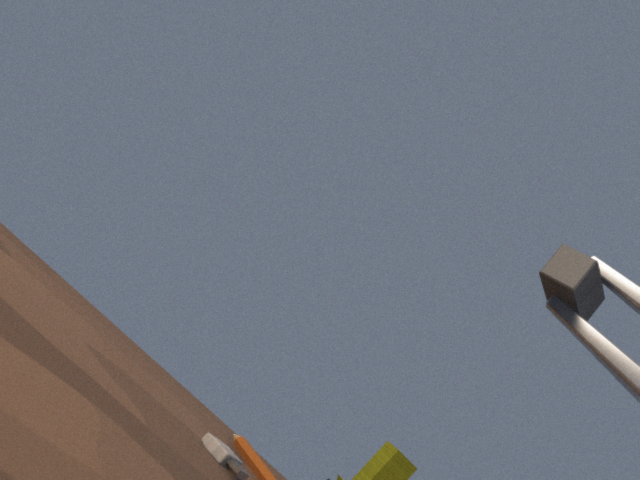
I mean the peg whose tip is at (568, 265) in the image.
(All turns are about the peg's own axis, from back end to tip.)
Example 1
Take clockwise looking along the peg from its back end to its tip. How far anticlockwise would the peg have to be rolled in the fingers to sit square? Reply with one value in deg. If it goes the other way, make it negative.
7.3

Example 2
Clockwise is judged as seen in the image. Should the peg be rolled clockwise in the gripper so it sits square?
yes

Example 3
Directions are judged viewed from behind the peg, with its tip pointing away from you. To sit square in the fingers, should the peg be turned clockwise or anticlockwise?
anticlockwise

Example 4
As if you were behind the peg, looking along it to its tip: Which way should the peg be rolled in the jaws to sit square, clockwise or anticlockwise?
anticlockwise
